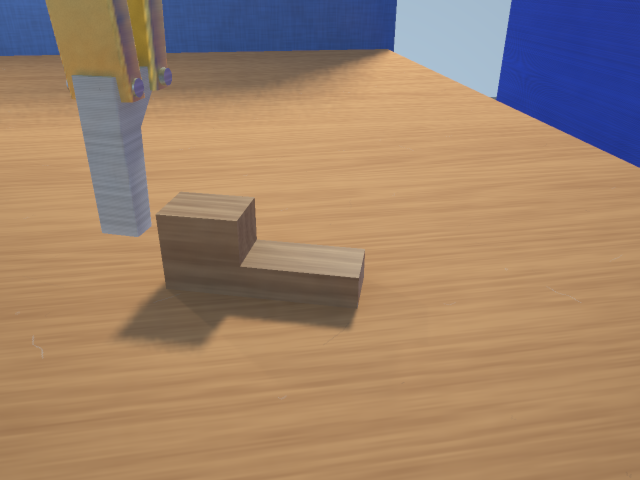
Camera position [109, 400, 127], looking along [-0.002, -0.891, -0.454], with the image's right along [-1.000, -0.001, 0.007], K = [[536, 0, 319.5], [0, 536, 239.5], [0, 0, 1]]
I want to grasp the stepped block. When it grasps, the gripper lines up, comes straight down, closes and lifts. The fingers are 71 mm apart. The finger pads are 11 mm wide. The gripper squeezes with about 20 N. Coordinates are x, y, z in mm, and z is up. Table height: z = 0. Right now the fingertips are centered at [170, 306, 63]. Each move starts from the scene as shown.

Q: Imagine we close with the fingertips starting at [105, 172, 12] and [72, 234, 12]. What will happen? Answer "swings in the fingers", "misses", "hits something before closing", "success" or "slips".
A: slips

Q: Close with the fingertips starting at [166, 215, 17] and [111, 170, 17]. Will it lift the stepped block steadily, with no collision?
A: No

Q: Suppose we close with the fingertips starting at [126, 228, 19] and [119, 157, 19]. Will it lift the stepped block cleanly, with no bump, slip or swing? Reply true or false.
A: false

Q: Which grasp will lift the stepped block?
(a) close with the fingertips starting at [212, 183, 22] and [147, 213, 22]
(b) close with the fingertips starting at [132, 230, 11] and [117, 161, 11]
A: (b)

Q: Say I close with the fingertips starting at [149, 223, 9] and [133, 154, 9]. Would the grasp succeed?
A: Yes.

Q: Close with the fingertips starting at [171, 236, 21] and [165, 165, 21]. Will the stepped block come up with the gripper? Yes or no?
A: Yes

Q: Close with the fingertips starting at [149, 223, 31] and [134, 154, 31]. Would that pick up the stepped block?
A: Yes.

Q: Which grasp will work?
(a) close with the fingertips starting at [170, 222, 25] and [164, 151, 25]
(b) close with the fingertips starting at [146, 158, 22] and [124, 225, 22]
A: (a)

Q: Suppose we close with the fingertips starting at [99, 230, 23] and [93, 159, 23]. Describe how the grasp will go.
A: The fingers miss it, and close on air.

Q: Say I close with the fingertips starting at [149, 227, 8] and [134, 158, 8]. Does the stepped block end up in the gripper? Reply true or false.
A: true
